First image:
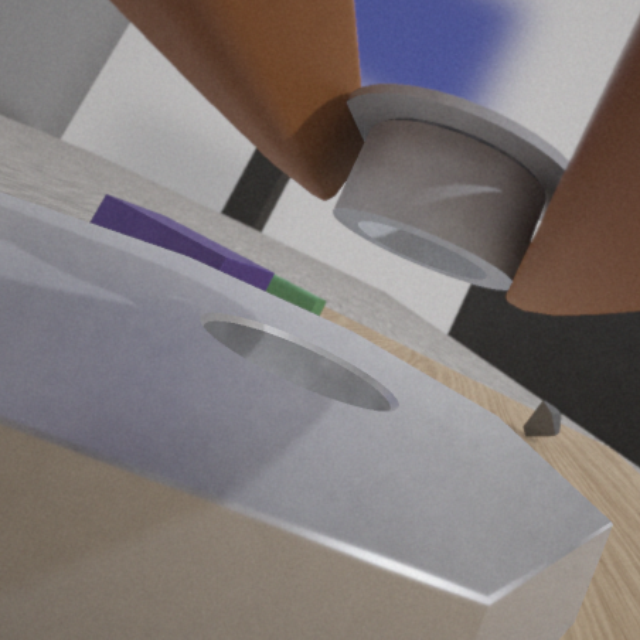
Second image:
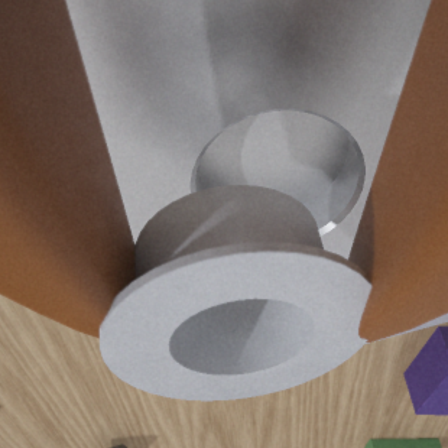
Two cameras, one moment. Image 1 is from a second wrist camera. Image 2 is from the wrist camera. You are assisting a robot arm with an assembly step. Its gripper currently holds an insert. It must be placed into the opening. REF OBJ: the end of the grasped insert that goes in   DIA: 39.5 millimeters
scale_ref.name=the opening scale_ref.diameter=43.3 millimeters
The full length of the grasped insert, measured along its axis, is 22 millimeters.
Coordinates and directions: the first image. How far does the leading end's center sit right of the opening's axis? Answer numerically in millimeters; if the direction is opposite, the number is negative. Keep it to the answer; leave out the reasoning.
12

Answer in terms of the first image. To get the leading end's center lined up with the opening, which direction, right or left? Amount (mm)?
12 mm left

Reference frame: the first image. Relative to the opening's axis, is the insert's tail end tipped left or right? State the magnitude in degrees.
3° left

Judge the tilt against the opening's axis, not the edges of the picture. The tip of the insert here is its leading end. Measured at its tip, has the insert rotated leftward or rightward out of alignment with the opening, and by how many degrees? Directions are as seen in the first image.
Rightward, 3°

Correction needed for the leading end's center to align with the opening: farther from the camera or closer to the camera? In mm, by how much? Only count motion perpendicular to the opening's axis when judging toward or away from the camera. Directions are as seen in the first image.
12 mm farther

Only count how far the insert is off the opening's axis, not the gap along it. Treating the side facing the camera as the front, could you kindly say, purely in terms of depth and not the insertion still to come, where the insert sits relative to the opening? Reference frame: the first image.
In front of it

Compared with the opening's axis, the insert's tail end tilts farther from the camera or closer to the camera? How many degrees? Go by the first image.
6° farther
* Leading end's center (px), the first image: (422,251)
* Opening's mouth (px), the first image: (303,359)
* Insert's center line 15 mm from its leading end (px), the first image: (449,186)
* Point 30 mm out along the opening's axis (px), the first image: (365,234)
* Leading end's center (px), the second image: (228,253)
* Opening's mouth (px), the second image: (278,187)
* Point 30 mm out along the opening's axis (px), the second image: (293,272)
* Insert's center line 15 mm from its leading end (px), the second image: (237,311)
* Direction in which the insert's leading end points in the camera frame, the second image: [-0.14, -0.82, 0.55]
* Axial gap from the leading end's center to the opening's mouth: 31 mm
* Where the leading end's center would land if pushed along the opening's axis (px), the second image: (220,163)
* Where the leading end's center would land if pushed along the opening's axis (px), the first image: (353,395)
